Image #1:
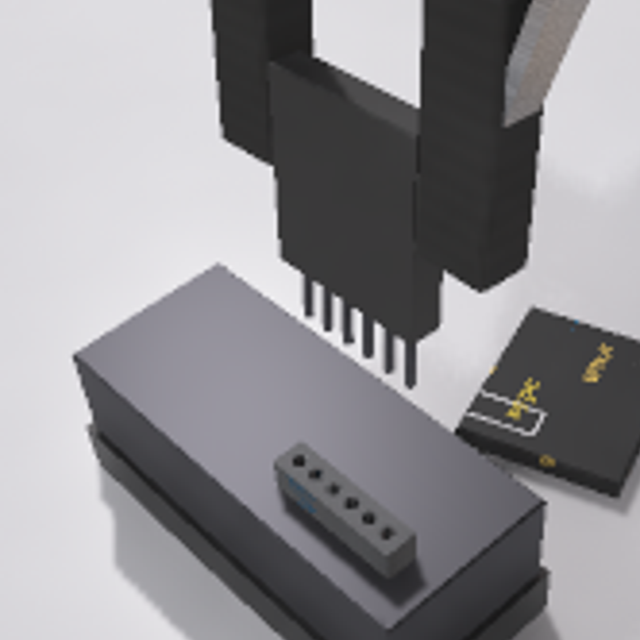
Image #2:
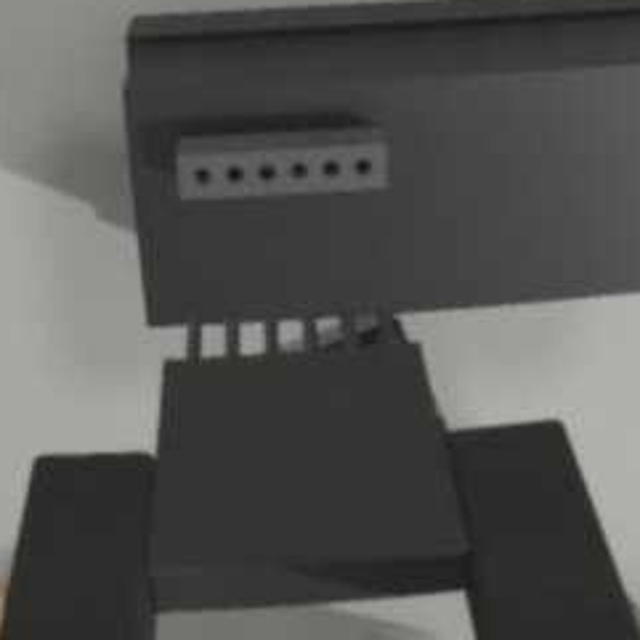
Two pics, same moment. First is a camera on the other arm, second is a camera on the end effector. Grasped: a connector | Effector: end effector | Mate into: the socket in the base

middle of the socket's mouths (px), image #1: (342, 496)
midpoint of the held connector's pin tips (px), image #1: (358, 348)
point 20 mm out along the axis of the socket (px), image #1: (330, 392)
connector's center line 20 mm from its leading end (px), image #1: (355, 209)
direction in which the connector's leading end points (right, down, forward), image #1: [-0.04, 0.63, 0.77]
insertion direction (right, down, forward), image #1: [0.00, 0.59, 0.81]
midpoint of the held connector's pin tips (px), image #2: (289, 318)
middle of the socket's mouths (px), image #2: (282, 172)
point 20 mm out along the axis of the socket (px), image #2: (287, 253)
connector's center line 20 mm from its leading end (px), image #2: (299, 454)
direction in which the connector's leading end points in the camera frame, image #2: [-0.05, -0.32, 0.95]
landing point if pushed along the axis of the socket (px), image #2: (283, 211)
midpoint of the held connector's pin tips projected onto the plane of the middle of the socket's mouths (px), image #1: (368, 477)
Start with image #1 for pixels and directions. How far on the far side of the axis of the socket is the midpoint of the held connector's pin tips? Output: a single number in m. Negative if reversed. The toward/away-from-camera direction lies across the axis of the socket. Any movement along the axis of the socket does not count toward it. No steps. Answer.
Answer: 0.0028
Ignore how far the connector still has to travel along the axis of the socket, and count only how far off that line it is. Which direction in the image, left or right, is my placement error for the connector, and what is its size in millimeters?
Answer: Right, 3.8 mm
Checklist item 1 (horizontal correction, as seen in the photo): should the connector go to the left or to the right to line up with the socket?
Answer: Left
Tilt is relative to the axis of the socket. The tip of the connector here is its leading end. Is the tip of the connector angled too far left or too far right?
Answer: Too far left
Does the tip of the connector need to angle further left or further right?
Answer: Further right
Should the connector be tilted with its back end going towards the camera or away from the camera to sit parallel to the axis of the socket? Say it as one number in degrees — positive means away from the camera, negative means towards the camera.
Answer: -2.6
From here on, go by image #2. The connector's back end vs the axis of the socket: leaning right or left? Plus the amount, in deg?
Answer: 0.4° right
